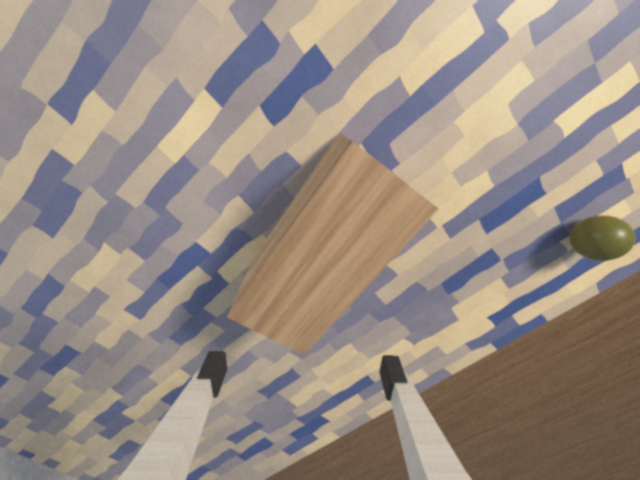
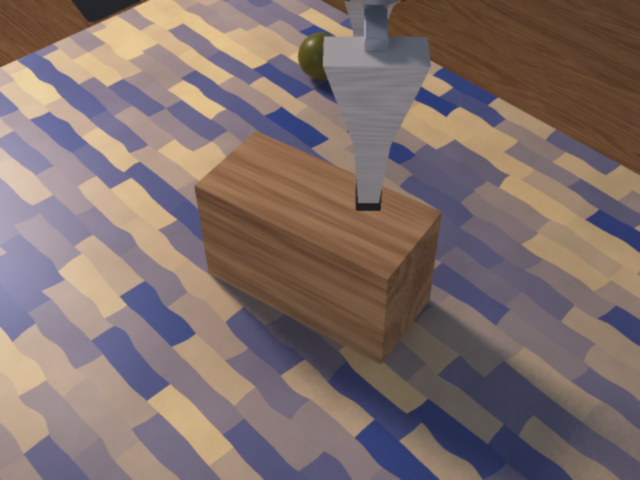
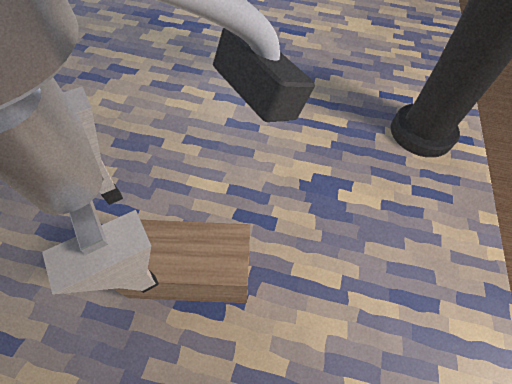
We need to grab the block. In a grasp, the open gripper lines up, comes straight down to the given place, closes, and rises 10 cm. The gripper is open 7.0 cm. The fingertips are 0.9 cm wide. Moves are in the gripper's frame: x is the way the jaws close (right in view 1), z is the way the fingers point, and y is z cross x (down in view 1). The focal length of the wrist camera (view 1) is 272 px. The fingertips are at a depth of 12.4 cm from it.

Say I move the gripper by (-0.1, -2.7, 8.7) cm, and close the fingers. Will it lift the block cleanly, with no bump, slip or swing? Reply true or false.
false

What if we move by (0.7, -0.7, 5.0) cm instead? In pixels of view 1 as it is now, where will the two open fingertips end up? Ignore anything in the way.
(260, 286) and (374, 289)

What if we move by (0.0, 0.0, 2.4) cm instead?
(240, 323) and (370, 327)

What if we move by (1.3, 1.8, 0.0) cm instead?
(257, 387) and (401, 390)

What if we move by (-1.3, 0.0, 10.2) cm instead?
(247, 255) and (336, 258)

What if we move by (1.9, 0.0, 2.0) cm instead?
(274, 330) and (407, 333)

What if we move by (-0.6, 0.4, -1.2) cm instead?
(205, 389) and (371, 392)

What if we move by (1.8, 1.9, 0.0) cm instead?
(267, 389) and (410, 391)

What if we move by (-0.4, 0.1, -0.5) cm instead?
(215, 370) and (374, 373)
